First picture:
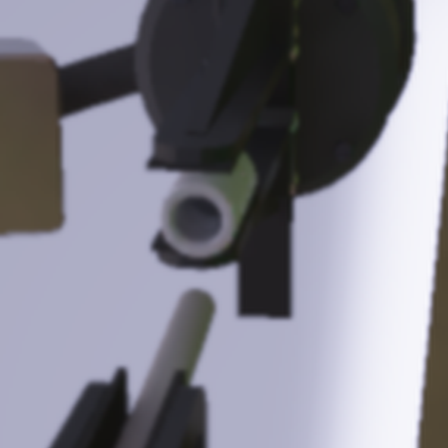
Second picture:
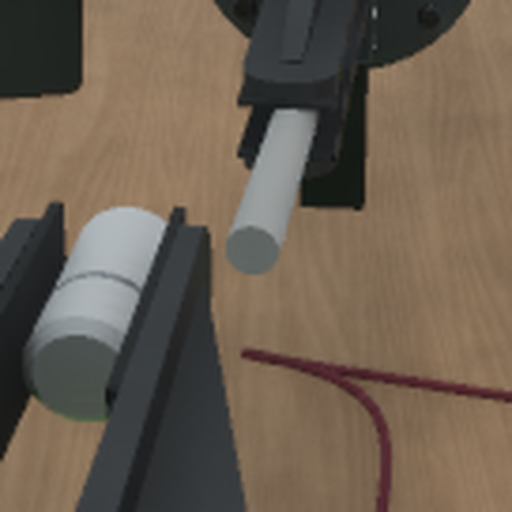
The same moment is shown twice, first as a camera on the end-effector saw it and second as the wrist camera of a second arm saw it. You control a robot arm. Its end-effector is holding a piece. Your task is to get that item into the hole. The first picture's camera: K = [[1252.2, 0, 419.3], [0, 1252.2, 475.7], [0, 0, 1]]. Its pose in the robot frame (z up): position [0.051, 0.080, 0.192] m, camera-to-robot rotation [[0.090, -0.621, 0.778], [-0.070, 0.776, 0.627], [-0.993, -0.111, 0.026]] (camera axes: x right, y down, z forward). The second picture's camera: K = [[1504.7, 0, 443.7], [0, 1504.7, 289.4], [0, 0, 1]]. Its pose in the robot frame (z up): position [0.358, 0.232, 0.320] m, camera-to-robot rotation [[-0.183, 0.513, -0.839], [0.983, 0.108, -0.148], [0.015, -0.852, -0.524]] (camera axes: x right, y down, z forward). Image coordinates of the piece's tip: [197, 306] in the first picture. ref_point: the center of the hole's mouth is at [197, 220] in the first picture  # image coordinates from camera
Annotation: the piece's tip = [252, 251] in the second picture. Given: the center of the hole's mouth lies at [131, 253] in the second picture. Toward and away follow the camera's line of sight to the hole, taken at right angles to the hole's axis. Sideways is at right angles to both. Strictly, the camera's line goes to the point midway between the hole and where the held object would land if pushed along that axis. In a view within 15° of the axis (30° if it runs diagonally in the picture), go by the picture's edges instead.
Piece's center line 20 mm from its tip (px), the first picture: [176, 359]
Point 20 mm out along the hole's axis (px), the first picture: [175, 262]
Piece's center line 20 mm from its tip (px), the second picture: [274, 183]
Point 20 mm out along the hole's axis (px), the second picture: [159, 184]
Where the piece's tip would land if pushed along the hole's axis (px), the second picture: [250, 256]
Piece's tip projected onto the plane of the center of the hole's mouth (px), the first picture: [198, 303]

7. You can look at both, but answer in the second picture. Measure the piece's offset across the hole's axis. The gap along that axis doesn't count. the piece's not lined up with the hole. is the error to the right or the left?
to the right

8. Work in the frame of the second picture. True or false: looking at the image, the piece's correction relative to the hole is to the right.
False

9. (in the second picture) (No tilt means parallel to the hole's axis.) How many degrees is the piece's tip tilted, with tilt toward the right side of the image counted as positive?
-1.9°

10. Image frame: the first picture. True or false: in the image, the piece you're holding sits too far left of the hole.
False

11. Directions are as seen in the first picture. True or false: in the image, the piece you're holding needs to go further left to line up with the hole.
True
